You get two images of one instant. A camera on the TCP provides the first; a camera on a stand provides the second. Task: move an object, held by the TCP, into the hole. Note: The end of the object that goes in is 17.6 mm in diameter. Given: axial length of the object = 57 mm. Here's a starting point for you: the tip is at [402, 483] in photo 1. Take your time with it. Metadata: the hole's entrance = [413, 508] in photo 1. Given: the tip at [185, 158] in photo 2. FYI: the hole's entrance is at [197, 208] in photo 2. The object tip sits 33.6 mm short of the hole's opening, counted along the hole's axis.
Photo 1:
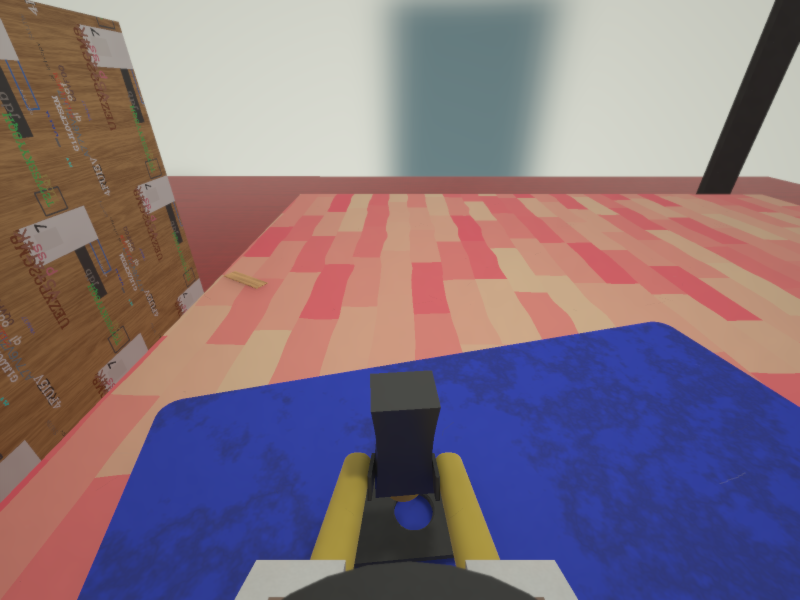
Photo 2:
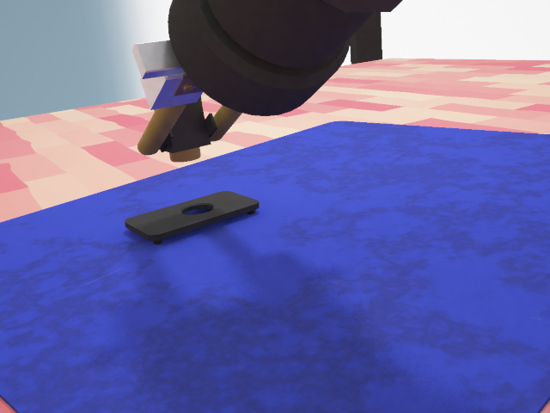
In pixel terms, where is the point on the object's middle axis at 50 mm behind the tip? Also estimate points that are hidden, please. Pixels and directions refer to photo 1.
[403, 403]
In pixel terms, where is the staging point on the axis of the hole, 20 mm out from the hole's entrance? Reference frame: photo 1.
[414, 485]
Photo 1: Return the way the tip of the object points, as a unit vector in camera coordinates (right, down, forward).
[0.00, 0.87, 0.50]
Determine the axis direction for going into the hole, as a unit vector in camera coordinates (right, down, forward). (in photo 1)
[0.00, 0.86, 0.50]
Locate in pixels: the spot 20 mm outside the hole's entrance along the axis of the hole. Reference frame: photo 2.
[192, 176]
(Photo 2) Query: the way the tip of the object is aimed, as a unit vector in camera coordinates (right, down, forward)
[0.10, 0.95, 0.30]
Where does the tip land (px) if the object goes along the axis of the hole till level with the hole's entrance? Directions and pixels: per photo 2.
[193, 213]
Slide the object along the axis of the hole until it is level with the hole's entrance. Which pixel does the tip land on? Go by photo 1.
[402, 524]
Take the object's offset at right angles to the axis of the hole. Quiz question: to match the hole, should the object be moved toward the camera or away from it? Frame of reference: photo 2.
Away from it
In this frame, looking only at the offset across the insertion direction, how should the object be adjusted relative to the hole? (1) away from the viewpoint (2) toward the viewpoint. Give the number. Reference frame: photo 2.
1
